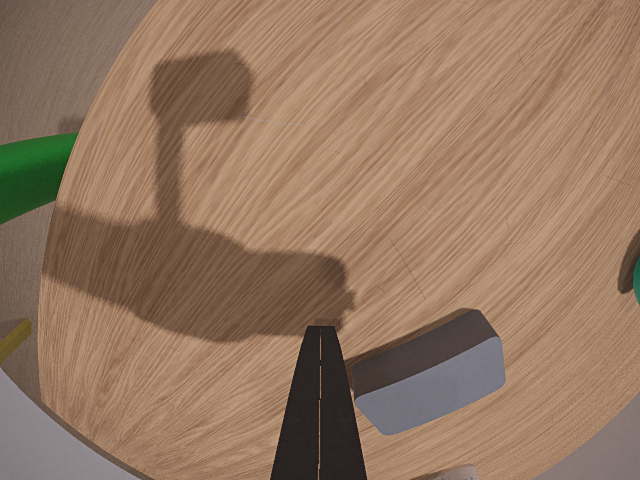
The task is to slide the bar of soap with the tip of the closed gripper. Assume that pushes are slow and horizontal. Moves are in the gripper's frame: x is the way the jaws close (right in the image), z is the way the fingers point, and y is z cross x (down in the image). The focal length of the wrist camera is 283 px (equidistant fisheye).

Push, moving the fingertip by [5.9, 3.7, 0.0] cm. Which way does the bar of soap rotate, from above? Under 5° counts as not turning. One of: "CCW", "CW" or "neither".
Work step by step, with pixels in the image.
The push goes from [320, 332] to [417, 375].
In the image, it goes mostly right.
The center of mass is at [432, 379].
The push's line passes through the center of mass.
Pushing right, through the center of mass, slides it with almost no turn.
Answer: neither

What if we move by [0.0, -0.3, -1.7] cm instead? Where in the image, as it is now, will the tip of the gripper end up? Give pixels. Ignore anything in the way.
[320, 352]

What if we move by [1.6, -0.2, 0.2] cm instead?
[353, 327]
